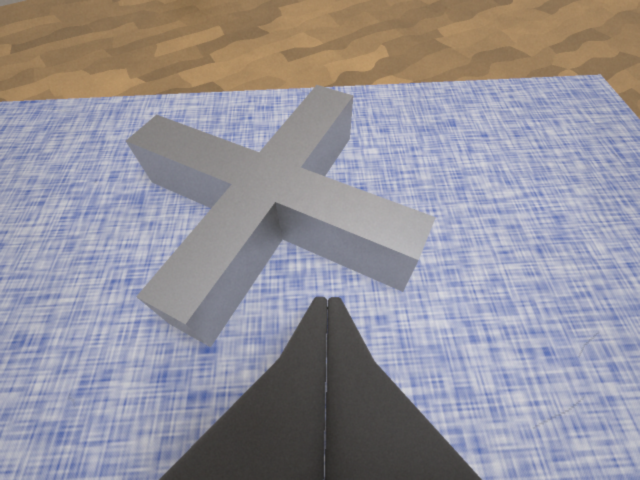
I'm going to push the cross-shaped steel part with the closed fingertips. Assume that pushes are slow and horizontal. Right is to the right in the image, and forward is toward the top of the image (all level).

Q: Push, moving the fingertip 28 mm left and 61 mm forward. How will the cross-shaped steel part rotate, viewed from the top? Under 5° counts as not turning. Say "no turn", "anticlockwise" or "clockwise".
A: no turn

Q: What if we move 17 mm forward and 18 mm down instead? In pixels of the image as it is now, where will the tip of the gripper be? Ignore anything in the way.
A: [326, 287]

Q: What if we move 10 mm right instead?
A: [349, 305]

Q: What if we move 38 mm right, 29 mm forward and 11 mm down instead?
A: [399, 259]
